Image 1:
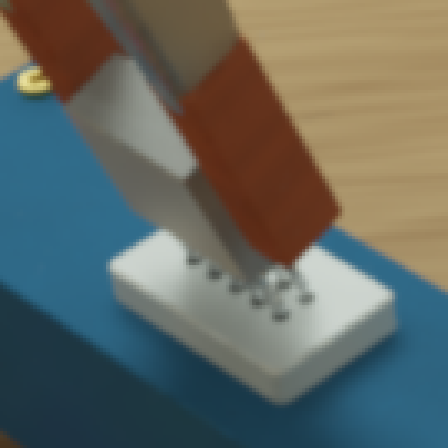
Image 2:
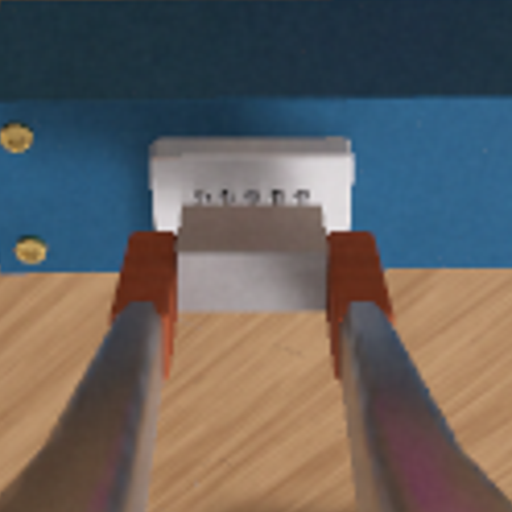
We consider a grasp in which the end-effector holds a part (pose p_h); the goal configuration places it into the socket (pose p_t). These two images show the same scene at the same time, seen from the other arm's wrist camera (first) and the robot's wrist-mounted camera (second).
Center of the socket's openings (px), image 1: (249, 278)
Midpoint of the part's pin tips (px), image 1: (247, 270)
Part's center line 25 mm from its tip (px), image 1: (152, 121)
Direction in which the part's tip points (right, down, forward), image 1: [0.25, 0.42, 0.87]
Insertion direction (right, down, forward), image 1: [0.03, 0.65, 0.76]
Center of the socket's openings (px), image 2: (251, 206)
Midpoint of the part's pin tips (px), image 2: (251, 211)
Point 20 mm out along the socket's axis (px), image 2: (253, 304)
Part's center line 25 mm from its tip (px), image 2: (251, 279)
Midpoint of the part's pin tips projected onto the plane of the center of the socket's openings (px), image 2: (251, 206)
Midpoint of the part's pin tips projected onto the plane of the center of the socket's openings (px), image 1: (249, 278)

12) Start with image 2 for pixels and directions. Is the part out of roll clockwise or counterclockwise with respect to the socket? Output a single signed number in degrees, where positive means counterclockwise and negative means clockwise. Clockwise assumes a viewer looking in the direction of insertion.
0

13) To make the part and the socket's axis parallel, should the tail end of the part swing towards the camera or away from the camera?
Away

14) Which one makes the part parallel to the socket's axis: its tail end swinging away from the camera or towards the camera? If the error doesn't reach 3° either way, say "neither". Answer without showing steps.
Away
